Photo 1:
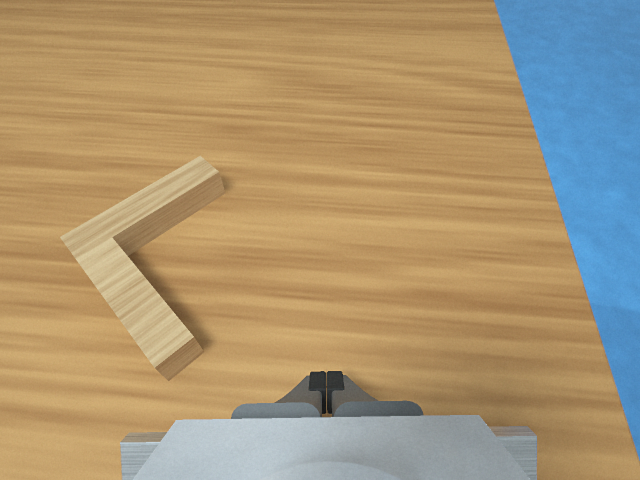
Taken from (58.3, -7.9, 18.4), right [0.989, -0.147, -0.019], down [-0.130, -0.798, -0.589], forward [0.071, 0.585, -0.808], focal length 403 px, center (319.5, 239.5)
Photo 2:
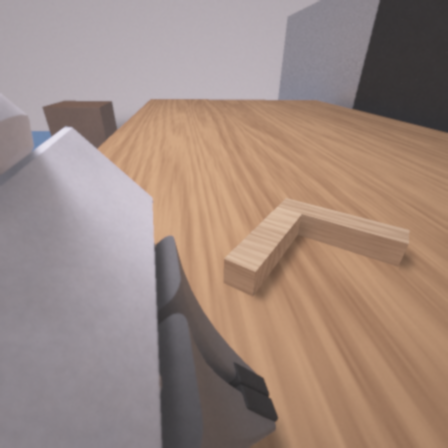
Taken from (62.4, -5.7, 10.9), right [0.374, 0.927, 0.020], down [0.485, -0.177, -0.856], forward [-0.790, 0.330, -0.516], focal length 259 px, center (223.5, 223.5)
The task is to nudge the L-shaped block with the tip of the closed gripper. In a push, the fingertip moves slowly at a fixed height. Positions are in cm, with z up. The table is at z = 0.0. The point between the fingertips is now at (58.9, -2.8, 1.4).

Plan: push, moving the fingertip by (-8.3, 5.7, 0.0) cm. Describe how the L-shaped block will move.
It slides, and turns clockwise by about 20° (seen from above).
